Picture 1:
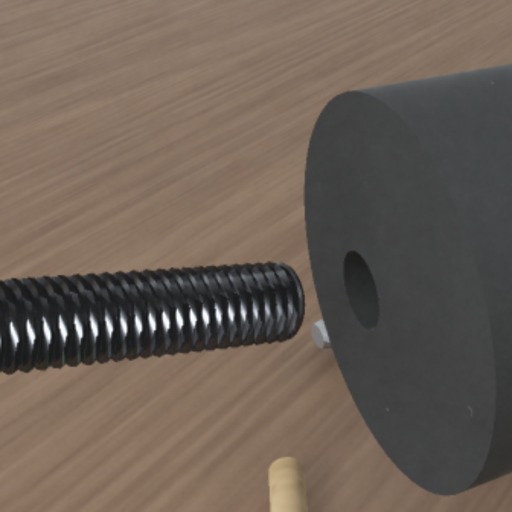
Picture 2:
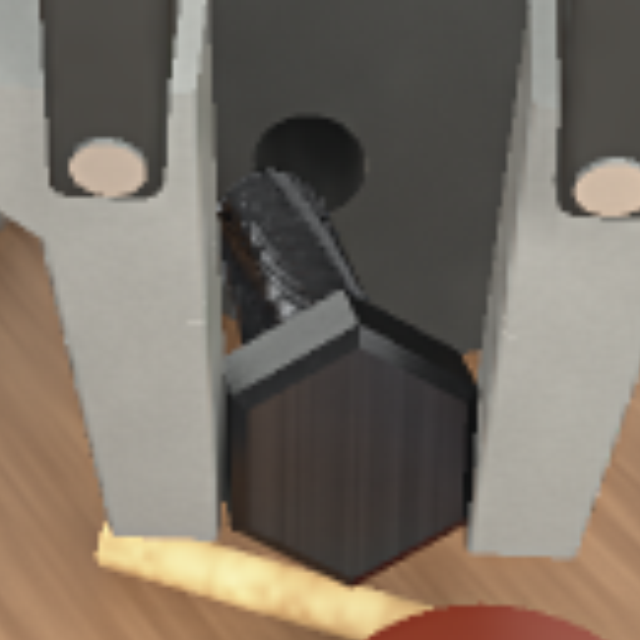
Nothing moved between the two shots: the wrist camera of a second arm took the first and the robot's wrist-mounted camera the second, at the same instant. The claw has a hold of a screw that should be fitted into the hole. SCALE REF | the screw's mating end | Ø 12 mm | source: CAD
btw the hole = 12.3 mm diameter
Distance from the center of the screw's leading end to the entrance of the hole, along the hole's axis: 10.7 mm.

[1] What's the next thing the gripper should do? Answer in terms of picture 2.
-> Tilt the screw's tail end 8° left and 16° to the far side, pivoting on its tip. Shift the screw 4 mm right and 1 mm to the near side. Then guide it straight in.
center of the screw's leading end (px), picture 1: [284, 301]
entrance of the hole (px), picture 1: [360, 290]
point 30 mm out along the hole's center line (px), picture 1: [160, 344]
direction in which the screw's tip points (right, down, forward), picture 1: [0.72, -0.05, 0.69]
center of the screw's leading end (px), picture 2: [268, 223]
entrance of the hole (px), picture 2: [309, 165]
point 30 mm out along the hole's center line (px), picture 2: [295, 324]
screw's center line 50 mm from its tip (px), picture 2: [330, 393]
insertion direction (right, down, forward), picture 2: [0.07, -0.63, 0.77]
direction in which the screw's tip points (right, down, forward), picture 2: [-0.09, -0.40, 0.91]
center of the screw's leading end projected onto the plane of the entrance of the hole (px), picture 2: [274, 170]
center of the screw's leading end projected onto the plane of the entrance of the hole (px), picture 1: [350, 283]
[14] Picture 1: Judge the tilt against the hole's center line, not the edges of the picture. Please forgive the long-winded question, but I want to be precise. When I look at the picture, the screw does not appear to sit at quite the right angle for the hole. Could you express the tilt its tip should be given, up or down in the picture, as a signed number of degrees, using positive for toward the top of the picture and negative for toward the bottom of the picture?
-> +8°
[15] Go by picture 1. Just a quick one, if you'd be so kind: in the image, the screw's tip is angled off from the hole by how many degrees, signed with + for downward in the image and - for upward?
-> +8°
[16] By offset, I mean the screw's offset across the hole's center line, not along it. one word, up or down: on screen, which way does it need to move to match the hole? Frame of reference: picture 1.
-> down
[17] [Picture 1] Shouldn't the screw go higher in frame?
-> No
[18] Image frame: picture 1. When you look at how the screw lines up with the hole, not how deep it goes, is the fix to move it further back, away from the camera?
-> No
